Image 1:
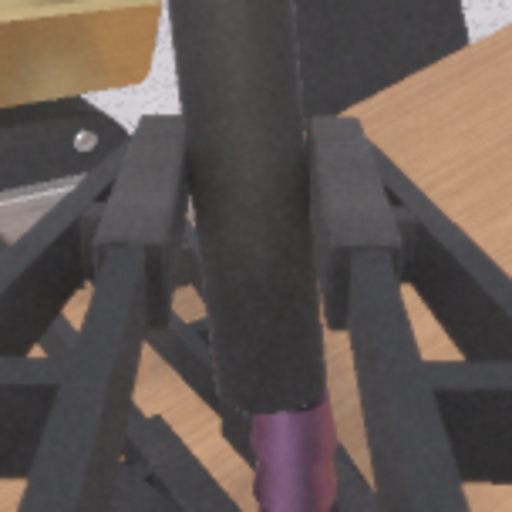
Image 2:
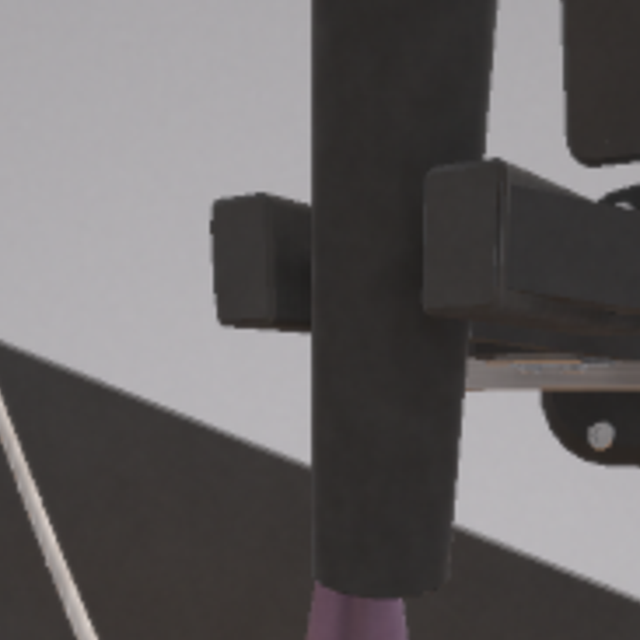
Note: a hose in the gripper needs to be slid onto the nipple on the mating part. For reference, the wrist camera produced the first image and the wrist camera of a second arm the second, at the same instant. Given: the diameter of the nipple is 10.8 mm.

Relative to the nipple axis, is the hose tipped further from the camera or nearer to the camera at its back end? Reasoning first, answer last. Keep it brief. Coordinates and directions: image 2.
If it were straight, the hose would be seen about 77° from end-on
It's seen about 71° from end-on
Its back end leans 77 - 71 = 6° nearer to the camera, so its leading end points further from the camera
So: nearer
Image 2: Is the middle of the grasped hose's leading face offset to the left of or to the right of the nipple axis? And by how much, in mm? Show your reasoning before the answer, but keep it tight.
Leading end at (379, 575), nipple at (357, 580)
Gap along the axis ≈ 0.9 mm
Pushed straight on, it lands at (379, 584)
Its miss has a component of 21.8 px to the right
Scale that way ≈ 10.07 px/mm
Offset = 21.8 / 10.07 = 2.2 mm
So: right, 2.2 mm
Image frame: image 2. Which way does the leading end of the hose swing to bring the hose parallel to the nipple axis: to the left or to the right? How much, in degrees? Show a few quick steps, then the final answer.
Leading end at (379, 575)
30 mm back along its center line: (395, 214)
If it were straight, that would be at (385, 216)
The difference has a component of 9.0 px to the right
At about 12.19 px/mm, that's 9.0 / 12.19 = 0.7 mm
Its back end leans asin(0.7 / 30) = 1° that way, so its leading end points to the left
So: right, 1°
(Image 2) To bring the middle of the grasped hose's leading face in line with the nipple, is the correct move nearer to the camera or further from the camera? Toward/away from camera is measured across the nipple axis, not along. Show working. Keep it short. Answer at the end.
Image 2: leading end at (379, 575), nipple at (357, 580)
Image 1: leading end at (271, 385), nipple at (294, 391)
Let g be the gap along the axis, d the offset away from image 2's camera, and s the offset to the right in image 2
s ≈ 2.2 mm
In image 2 it looks 0.5 mm out along the axis: 0.97 g + 0.23 d = 0.5
In image 1 it looks 0.8 mm out along the axis: 0.83 g - 0.46 d - 0.32 s = 0.8
Solving: g = 0.9 mm, d = -1.6 mm
So: further
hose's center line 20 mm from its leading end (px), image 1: (255, 229)
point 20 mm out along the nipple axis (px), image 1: (292, 241)
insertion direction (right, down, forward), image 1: [0.02, 0.94, 0.34]
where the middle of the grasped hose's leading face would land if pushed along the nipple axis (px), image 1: (272, 391)
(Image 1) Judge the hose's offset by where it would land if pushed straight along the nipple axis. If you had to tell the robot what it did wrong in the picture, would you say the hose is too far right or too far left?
I'd say it's too far left.
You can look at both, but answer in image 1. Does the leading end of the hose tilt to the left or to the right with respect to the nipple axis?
right
